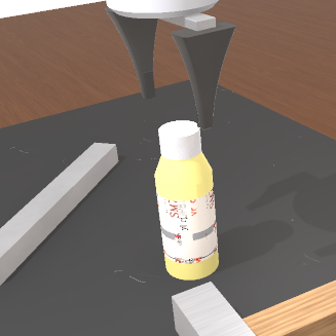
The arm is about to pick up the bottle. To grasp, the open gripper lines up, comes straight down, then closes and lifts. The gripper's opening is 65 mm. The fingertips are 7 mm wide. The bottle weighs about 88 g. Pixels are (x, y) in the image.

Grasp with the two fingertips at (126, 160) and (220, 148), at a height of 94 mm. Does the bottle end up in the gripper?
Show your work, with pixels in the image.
Way in: clear.
The fingers overlap it by 18 mm from their tips.
Width at the pads: 28 mm
Once gripped, the pads press on it head-on.
Weight: about 88 g
Center of mass: (186, 207), 1 mm horizontally from the middle of where it's gripped
The pads can hold that.
Answer: Yes
